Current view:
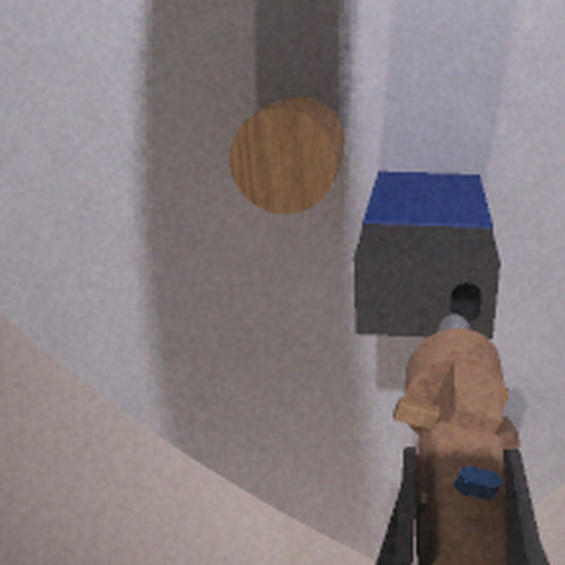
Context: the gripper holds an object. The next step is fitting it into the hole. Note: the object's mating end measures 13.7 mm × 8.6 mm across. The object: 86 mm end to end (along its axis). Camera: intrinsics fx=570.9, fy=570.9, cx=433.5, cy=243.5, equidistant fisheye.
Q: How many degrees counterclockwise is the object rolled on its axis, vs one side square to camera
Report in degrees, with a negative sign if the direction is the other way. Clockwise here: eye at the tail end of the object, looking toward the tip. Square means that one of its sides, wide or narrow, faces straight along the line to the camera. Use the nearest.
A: -23
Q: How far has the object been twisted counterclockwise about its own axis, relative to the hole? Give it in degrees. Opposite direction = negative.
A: -17
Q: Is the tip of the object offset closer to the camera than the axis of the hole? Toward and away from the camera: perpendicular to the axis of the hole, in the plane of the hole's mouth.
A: yes
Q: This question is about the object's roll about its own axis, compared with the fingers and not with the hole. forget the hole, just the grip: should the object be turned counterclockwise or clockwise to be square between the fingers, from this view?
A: counterclockwise
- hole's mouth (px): [465, 303]
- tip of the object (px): [451, 332]
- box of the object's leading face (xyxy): [434, 314, 467, 349]
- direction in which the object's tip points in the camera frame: [0.00, -0.41, 0.91]
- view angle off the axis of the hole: 30 degrees
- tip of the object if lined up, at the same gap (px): [469, 335]
